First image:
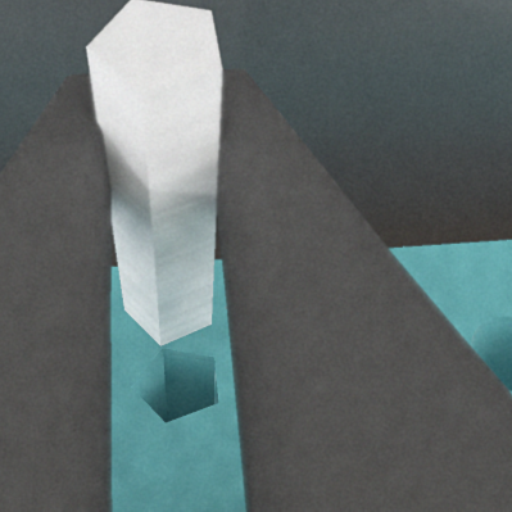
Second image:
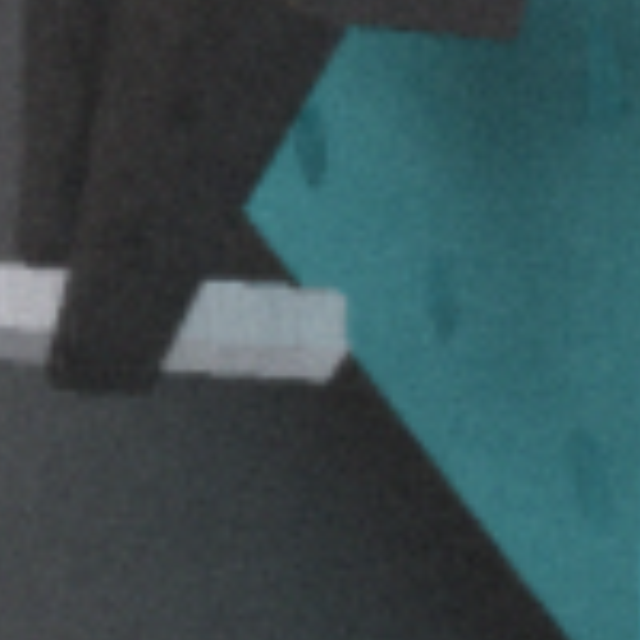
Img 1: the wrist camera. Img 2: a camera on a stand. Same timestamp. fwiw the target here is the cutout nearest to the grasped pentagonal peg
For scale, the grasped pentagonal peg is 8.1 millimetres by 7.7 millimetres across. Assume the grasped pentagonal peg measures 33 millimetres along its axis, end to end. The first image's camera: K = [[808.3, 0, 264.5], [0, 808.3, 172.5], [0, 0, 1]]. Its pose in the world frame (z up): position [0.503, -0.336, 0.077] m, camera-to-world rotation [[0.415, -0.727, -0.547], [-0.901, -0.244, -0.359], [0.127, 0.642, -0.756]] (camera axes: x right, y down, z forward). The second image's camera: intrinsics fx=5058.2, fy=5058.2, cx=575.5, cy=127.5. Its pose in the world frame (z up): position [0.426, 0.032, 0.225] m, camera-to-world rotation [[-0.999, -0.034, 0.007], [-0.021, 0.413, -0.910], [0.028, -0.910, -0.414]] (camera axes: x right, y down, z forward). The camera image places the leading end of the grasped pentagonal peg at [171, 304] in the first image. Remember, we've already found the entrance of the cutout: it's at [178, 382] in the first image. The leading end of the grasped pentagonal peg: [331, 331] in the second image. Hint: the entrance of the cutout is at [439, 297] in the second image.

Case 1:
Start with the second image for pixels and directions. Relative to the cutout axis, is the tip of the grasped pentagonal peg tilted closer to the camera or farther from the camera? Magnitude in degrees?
Farther, 6°
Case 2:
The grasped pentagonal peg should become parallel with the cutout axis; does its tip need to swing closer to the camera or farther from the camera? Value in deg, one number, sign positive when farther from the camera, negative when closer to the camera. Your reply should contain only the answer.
-6
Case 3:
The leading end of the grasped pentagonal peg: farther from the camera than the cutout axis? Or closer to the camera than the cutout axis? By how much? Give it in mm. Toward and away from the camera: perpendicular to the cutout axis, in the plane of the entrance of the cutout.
0 mm
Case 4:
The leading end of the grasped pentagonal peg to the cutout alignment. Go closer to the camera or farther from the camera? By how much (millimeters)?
0 mm
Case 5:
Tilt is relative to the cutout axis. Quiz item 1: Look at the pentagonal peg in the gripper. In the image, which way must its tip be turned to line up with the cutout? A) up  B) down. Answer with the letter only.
A
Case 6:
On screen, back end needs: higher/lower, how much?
Lower, 12°
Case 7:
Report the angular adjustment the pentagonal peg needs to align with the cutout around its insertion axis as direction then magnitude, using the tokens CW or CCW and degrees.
CW 3
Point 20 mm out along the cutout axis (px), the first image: [170, 239]
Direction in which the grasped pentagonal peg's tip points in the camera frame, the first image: [-0.07, 0.60, 0.79]
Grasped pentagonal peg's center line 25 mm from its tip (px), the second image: [57, 312]
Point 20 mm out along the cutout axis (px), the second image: [220, 329]
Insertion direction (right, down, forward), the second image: [0.93, -0.13, 0.34]
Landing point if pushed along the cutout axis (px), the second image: [440, 314]
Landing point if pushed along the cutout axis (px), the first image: [174, 370]
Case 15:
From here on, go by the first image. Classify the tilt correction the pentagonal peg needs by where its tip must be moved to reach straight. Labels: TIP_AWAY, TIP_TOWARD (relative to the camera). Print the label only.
TIP_TOWARD
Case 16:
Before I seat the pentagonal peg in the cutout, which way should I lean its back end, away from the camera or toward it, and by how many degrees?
Away from the camera, by 13 degrees.
